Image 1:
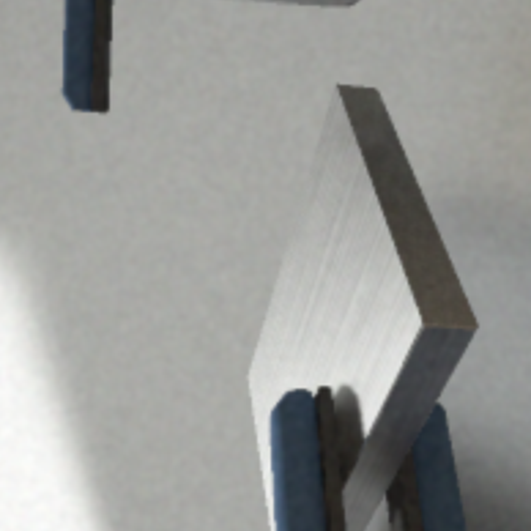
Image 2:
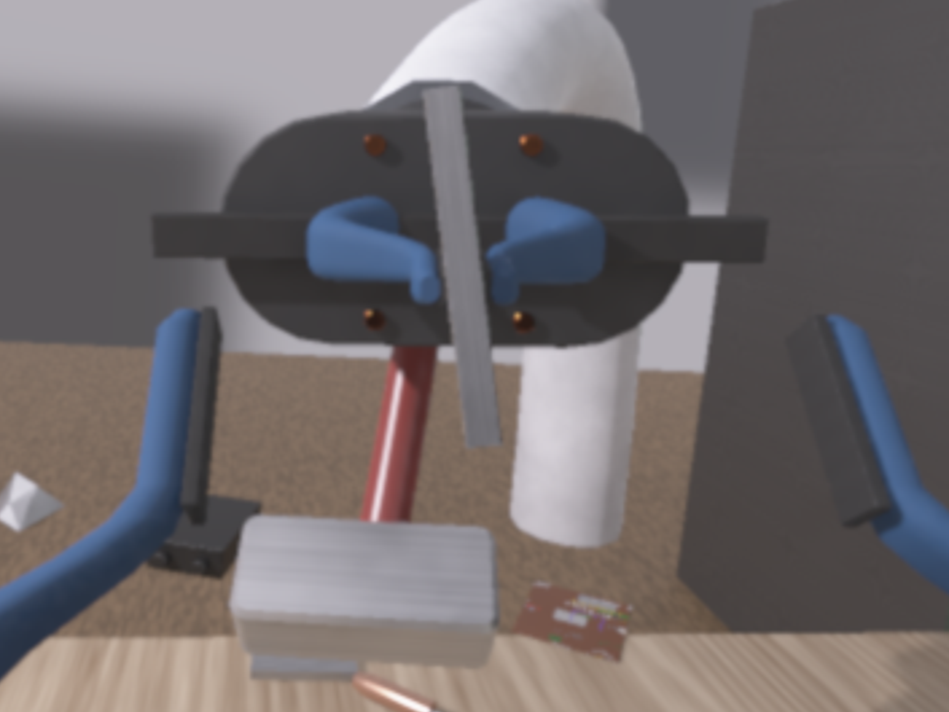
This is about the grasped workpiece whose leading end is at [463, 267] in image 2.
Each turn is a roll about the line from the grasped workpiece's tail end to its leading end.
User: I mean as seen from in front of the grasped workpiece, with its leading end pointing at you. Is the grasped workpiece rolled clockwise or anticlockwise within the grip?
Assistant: anticlockwise
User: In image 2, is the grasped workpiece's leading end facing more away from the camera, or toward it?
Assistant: toward
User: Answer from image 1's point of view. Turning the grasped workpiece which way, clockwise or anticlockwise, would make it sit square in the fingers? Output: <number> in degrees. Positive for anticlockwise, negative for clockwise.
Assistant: 7.5
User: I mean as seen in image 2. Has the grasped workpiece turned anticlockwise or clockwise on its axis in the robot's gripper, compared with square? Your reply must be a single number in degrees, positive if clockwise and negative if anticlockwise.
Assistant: -7.5
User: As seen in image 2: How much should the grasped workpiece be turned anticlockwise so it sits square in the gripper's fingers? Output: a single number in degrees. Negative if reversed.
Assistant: -7.5
